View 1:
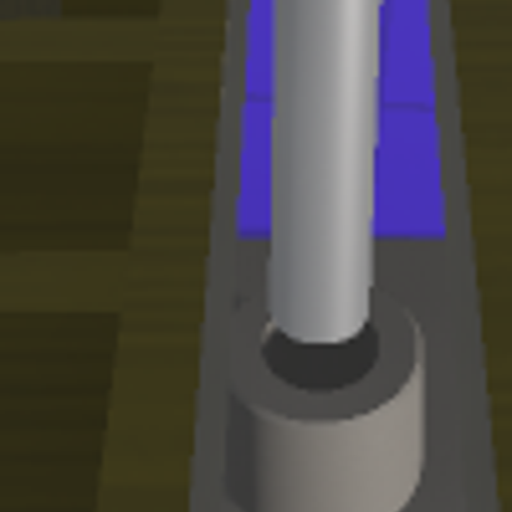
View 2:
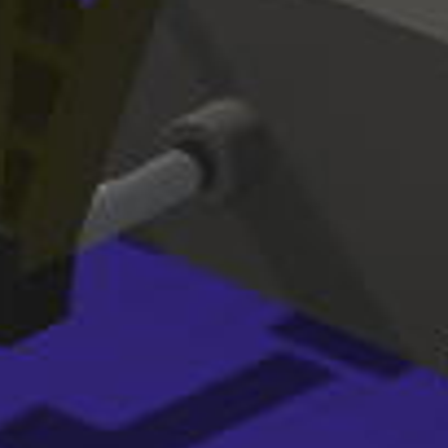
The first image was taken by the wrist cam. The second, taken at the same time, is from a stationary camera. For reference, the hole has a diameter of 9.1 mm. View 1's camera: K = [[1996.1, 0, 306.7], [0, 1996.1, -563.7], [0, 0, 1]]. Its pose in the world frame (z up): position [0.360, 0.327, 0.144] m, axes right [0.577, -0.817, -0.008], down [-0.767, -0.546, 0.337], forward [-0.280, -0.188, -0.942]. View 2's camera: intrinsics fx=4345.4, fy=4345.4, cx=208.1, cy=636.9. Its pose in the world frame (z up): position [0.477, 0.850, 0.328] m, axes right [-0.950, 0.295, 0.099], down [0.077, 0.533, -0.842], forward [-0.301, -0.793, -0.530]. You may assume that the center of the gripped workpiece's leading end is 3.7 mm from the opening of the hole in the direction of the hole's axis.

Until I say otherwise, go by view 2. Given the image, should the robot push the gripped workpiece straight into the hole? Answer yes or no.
No. Tilt the gripped workpiece's rear end 3° to the near side, pivoting on its tip. Then slide it straight in.
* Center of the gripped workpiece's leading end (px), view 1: (319, 307)
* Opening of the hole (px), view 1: (320, 344)
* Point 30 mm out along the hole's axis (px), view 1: (318, 12)
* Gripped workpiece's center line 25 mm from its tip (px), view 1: (326, 21)
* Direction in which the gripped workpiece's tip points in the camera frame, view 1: [-0.02, 0.95, 0.30]
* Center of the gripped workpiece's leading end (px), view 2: (182, 173)
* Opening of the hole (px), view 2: (195, 166)
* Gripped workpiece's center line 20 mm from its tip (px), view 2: (101, 214)
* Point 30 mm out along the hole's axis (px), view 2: (78, 224)
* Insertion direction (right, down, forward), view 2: [0.60, -0.37, 0.71]
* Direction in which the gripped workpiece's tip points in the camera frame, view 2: [0.63, -0.40, 0.67]
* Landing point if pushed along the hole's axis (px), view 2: (195, 166)
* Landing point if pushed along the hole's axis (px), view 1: (319, 345)
